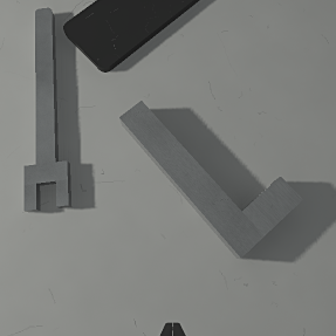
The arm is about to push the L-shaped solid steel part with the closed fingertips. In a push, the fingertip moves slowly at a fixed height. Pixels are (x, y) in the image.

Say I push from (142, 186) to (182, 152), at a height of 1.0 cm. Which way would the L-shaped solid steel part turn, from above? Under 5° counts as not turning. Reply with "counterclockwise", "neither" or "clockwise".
clockwise
